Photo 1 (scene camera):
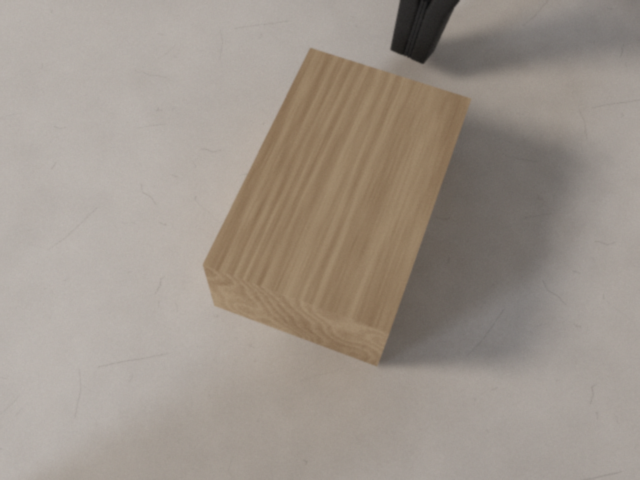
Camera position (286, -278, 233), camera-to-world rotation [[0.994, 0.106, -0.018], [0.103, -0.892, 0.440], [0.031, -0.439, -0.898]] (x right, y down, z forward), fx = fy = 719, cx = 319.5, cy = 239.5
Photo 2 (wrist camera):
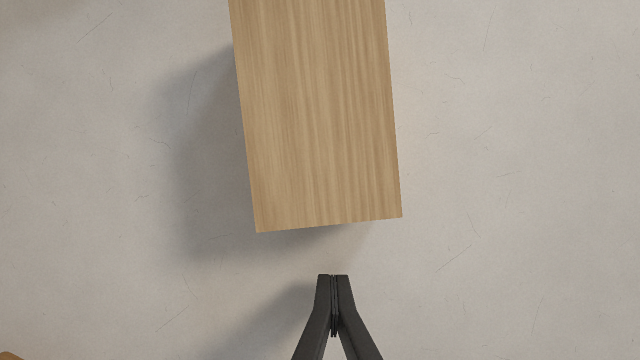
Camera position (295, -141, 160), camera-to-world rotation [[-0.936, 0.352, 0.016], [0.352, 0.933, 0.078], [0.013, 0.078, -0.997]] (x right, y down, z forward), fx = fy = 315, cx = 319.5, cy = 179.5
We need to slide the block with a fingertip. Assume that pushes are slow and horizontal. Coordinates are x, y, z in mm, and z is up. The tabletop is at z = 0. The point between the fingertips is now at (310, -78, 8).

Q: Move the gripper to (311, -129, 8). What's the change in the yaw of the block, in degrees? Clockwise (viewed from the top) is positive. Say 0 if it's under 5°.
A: 11
